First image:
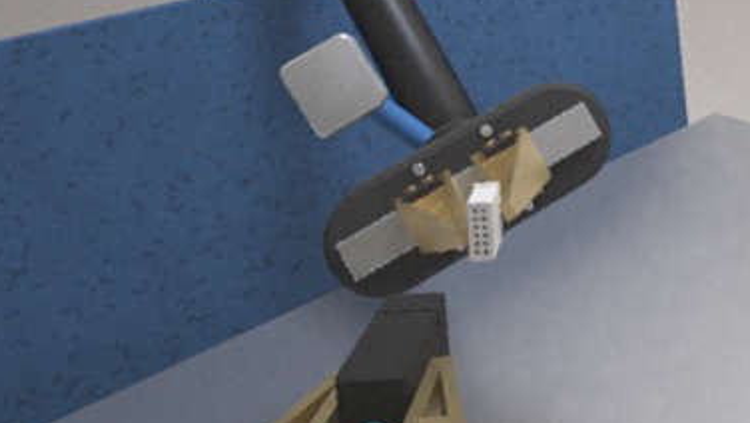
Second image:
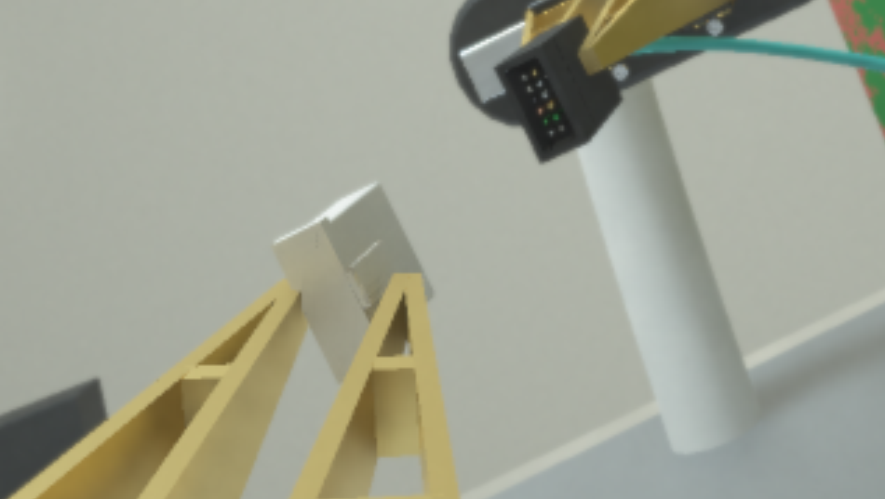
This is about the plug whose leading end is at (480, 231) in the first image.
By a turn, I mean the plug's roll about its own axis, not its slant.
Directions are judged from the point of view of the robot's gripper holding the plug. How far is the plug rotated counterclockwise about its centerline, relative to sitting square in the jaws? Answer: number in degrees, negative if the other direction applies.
26.3
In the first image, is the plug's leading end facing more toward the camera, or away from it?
toward
